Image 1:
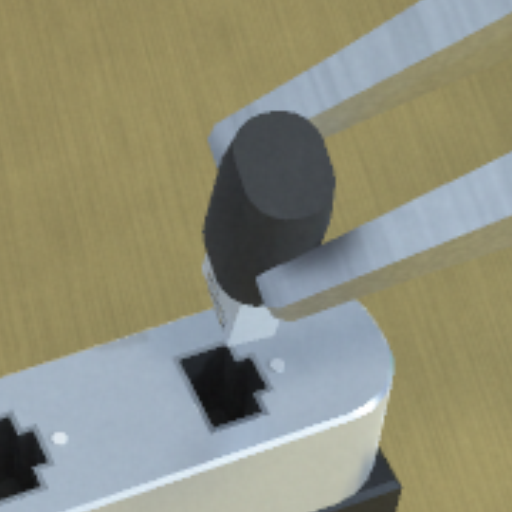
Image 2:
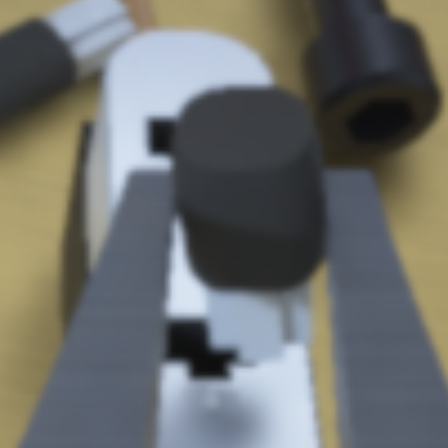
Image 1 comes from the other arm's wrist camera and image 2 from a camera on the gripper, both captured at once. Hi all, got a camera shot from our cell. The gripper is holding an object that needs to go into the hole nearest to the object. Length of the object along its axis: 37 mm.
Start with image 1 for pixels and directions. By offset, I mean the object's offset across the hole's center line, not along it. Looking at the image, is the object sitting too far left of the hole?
No

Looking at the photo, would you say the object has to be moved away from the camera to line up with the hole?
No

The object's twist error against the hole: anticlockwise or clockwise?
The twist error is clockwise.

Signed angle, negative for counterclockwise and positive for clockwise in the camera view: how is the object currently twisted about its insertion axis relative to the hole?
5.4°

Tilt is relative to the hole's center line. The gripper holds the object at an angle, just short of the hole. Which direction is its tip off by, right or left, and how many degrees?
Left, 6.1 degrees

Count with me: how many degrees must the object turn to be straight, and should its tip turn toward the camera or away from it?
13.0 degrees, toward the camera.
